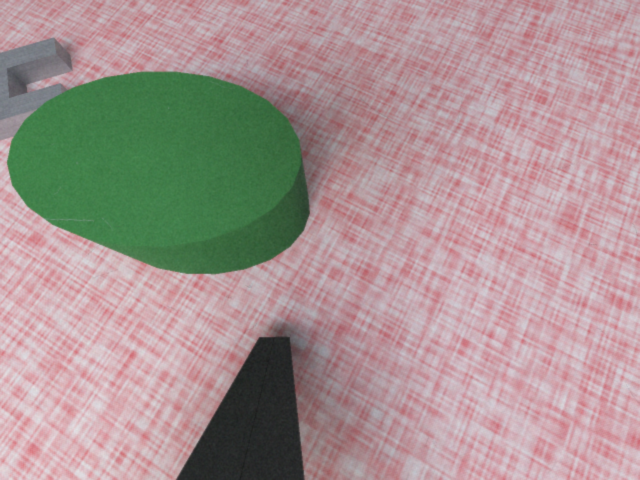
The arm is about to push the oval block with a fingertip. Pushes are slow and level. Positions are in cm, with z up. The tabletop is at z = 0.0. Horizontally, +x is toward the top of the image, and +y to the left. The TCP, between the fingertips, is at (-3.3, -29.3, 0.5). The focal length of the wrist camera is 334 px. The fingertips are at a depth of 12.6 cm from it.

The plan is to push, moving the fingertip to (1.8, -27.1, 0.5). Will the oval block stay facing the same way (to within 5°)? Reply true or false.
false

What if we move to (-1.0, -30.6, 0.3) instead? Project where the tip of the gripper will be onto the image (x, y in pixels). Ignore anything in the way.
(310, 289)

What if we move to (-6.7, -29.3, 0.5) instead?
(272, 449)

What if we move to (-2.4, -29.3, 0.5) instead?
(277, 323)
